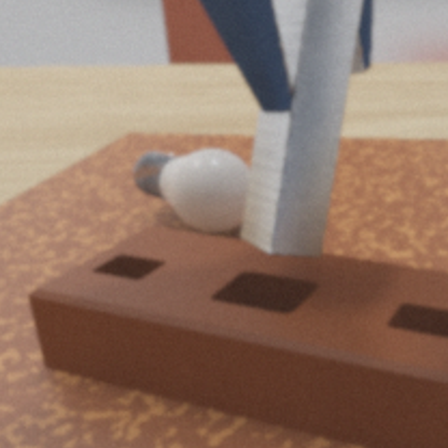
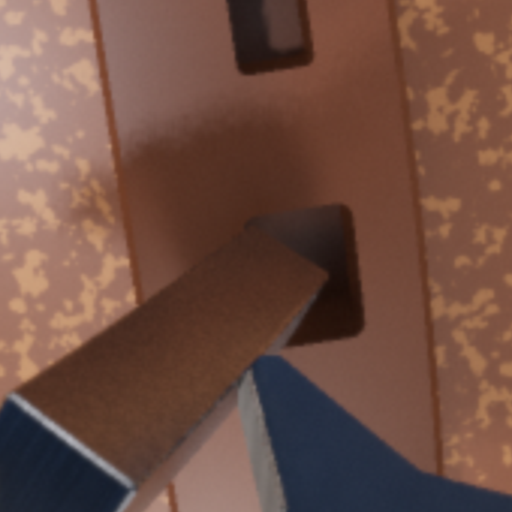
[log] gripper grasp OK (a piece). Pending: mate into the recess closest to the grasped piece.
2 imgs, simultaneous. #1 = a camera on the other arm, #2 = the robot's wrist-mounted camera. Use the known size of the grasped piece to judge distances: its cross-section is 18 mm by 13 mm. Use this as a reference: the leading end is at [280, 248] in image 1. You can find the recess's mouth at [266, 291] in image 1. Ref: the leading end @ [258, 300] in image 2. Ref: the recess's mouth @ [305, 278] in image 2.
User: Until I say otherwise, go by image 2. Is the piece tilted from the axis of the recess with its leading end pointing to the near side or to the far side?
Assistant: Far side
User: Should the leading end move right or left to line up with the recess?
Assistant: Right
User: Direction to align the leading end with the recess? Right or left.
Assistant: Right
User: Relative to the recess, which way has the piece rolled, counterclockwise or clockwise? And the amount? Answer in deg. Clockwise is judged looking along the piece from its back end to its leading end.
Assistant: Clockwise, 38°
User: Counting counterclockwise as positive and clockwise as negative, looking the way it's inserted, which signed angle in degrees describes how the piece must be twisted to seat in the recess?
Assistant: 38°
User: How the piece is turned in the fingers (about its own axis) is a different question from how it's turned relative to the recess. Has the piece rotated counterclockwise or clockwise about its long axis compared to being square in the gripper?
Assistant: Clockwise
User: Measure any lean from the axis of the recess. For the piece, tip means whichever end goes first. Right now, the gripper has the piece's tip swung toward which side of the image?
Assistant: Right
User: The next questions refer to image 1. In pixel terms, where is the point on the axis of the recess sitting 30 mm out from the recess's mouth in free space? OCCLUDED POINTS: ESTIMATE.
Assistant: [255, 162]
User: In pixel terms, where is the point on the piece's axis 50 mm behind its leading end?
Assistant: [313, 27]
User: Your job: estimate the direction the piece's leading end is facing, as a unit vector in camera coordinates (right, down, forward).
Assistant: [-0.16, 0.98, 0.12]
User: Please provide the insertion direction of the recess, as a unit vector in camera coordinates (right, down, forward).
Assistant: [0.01, 0.92, 0.39]
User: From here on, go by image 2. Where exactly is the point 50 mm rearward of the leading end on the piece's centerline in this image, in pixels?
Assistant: [97, 448]
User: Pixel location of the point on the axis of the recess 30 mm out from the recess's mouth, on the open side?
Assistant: [325, 354]
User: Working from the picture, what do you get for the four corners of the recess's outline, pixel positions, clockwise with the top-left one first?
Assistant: [241, 218], [351, 200], [366, 335], [259, 352]
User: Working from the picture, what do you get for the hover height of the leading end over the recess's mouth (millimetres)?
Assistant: 7.6 mm
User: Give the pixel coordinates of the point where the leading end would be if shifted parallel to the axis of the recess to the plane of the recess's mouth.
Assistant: [256, 283]
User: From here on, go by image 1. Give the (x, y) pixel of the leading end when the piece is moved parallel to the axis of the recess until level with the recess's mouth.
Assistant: [282, 278]
